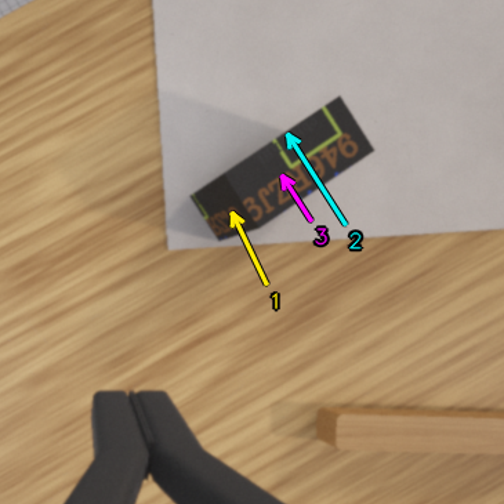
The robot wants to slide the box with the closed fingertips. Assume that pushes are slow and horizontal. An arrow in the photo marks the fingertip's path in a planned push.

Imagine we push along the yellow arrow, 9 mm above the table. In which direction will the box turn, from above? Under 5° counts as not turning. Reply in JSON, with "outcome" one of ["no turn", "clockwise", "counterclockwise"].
{"outcome": "clockwise"}
